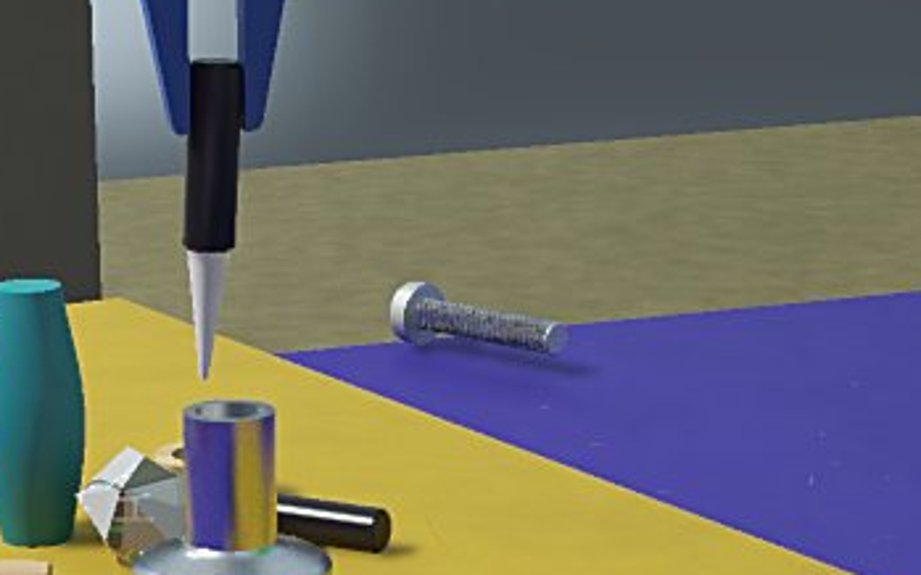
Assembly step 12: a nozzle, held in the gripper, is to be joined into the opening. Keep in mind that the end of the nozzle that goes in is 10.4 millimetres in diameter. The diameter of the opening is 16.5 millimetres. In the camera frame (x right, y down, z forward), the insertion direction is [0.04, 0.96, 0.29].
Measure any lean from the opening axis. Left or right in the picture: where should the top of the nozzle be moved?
Left

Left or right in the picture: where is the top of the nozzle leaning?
Right

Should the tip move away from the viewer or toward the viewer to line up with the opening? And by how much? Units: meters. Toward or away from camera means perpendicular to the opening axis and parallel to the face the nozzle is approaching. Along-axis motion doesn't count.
Hard to tell from this view: probably between 0.0060 m toward and 0.0050 m away. A closer look or another angle would help.

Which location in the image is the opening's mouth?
(228, 410)

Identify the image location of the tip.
(204, 378)

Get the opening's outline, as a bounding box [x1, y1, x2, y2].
[195, 402, 261, 418]

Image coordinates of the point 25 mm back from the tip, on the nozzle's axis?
(207, 278)

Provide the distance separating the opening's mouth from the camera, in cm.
63.3 cm

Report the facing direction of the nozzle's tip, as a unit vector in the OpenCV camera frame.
[-0.02, 0.96, 0.29]

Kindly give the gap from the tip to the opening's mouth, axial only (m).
0.0085

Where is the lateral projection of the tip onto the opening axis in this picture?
(228, 376)

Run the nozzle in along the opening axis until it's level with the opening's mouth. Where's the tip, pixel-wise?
(205, 411)

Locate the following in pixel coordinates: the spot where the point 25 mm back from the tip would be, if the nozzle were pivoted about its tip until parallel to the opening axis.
(202, 278)
